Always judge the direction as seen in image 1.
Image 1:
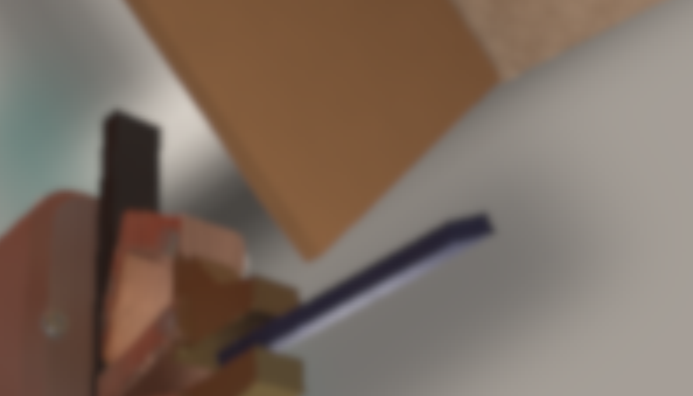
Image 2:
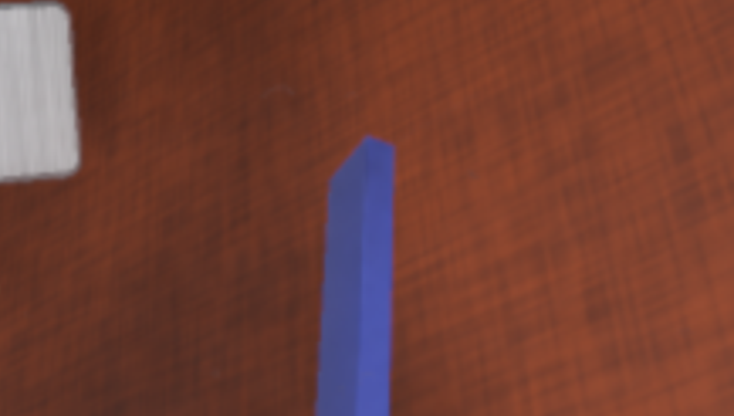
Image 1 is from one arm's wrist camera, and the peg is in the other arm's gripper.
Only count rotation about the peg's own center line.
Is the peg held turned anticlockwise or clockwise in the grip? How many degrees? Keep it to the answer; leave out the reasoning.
Anticlockwise, 26°
